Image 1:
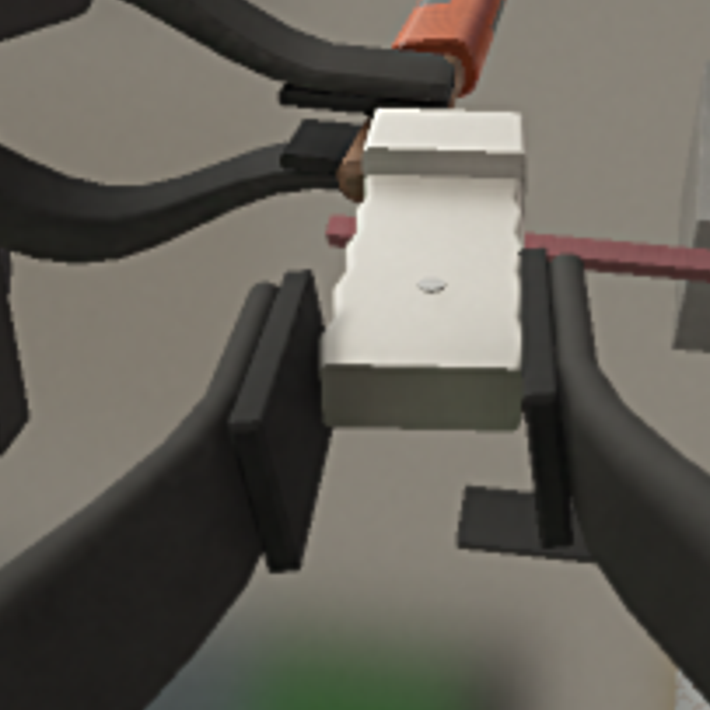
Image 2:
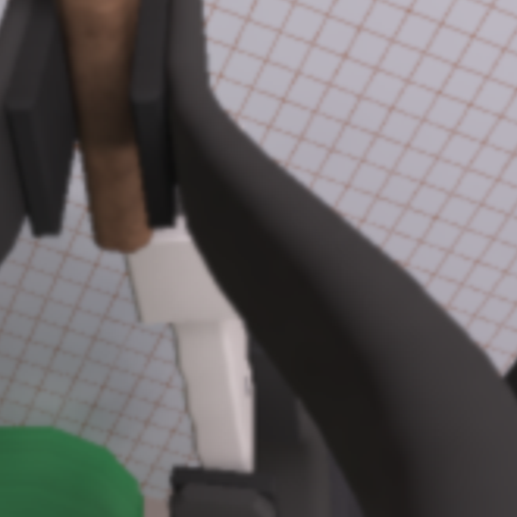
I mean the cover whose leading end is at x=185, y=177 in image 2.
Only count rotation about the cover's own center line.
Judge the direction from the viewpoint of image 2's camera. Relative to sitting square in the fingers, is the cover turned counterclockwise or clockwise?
Counterclockwise
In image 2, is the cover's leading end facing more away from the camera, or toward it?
Toward
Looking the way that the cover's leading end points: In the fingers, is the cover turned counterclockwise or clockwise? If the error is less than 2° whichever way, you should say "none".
Clockwise
